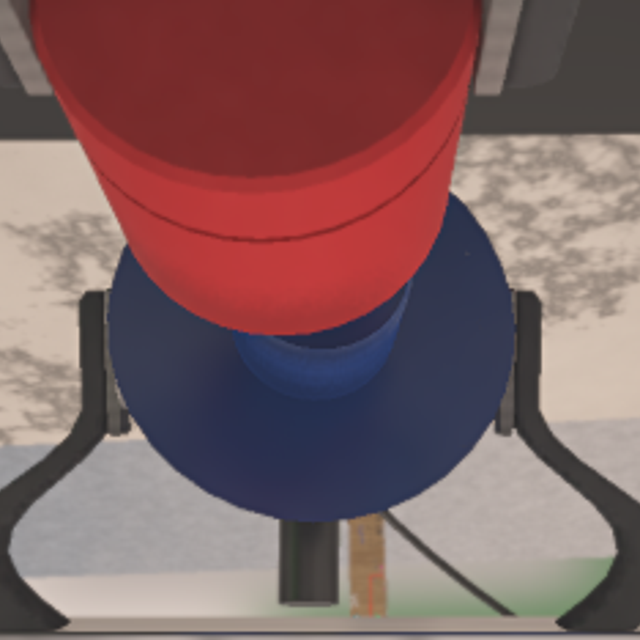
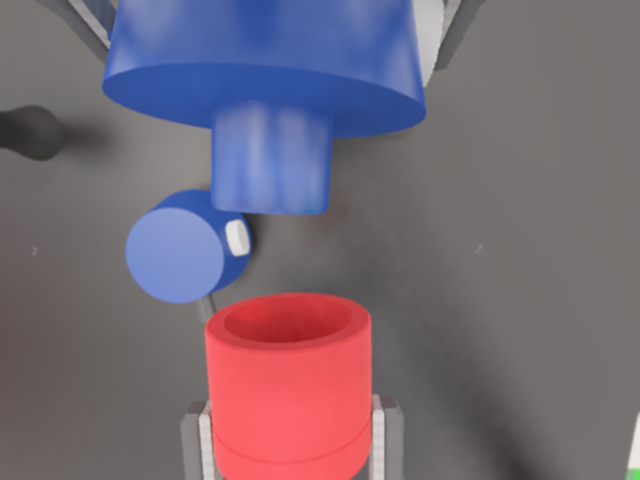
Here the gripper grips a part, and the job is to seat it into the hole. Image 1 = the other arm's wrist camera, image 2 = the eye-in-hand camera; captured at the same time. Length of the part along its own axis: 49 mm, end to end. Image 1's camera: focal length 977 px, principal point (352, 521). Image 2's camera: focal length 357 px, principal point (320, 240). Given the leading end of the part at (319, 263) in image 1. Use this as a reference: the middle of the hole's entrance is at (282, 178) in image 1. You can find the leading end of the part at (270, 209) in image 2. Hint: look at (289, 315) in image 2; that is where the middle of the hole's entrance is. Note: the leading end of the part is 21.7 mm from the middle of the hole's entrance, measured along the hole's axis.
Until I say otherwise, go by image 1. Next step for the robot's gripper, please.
Tilt the part's back end 4° right, pivoting on its tip. Shift the part 3 mm left. Then push it straight in.
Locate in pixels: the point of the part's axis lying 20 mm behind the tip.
(313, 325)
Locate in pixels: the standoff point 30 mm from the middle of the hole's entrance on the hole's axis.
(298, 302)
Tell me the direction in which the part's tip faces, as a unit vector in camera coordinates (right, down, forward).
[0.08, -0.18, -0.98]
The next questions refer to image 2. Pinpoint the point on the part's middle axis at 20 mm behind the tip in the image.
(273, 106)
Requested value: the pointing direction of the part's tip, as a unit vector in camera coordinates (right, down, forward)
[-0.05, 0.99, 0.14]
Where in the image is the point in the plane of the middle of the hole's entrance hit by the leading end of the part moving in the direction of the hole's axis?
(275, 313)
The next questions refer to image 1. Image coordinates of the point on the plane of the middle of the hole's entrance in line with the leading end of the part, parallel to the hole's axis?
(312, 165)
